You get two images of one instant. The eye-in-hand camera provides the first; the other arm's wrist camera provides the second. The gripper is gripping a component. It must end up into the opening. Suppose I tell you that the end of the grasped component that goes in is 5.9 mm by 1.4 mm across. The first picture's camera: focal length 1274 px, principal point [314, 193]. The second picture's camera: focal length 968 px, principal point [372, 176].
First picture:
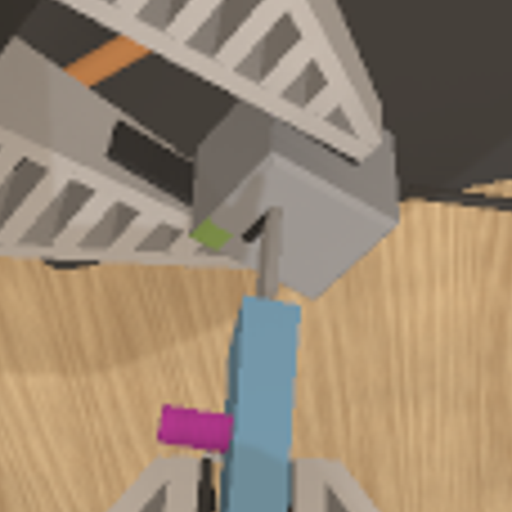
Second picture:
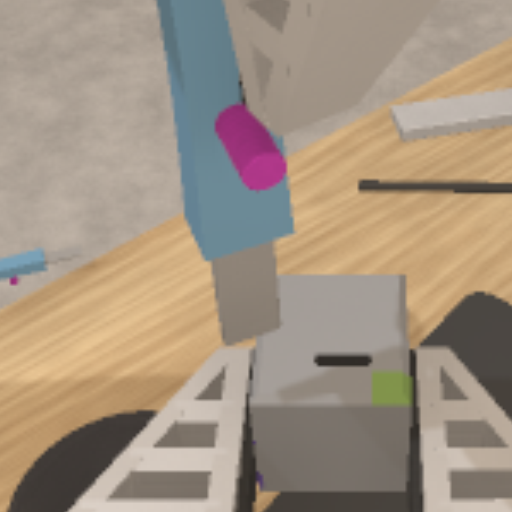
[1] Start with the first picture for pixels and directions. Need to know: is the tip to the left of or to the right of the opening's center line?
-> Right

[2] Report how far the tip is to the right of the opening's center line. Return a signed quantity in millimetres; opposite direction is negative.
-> 1.3
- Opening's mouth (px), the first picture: [259, 226]
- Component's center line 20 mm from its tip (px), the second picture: [235, 186]
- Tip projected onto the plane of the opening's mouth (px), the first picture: [272, 164]
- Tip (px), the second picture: [251, 332]
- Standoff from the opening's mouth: 10.0 mm
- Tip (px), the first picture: [271, 224]

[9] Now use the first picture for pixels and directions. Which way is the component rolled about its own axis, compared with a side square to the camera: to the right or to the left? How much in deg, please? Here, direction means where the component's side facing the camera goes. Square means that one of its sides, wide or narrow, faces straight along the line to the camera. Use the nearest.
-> Can't tell exactly from this view: somewhere between 4 degrees left and 26 degrees right. A closer look or another angle would help.
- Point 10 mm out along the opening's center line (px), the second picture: [342, 298]
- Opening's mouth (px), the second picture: [343, 359]
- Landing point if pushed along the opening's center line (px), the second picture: [258, 394]

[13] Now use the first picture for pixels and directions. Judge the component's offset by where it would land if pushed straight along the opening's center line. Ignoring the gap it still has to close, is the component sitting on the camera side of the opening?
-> Yes

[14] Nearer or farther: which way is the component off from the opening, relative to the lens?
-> Nearer

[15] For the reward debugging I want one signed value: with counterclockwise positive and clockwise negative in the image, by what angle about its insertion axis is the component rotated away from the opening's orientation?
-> 24°

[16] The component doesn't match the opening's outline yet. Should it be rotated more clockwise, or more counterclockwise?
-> It should be rotated more clockwise.
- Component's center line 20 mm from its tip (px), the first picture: [261, 364]

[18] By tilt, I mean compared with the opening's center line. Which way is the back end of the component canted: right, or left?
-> It's canted left.

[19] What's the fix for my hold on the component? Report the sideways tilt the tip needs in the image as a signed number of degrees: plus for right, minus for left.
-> -2°
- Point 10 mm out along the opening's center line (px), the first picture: [257, 286]

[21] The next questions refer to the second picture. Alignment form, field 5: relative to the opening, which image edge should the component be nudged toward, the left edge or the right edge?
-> Right edge

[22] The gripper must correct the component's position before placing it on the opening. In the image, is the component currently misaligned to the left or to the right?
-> To the left
